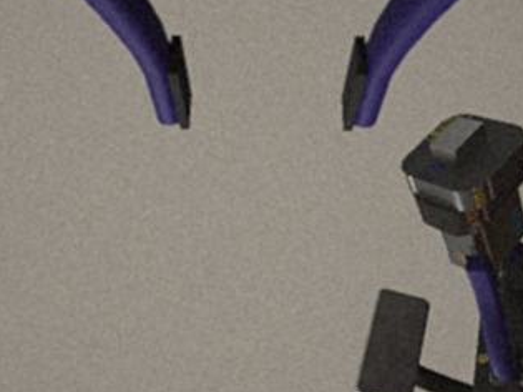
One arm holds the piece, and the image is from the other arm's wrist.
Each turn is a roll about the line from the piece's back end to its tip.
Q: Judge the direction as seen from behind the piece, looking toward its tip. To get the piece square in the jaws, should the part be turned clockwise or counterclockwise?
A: clockwise
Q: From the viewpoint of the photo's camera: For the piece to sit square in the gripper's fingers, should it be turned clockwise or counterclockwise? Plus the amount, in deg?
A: counterclockwise, 30.4°
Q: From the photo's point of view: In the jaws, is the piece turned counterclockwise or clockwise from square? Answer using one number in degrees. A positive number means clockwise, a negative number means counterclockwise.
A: 30.4
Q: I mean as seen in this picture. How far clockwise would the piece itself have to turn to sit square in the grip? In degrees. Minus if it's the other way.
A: -30.4
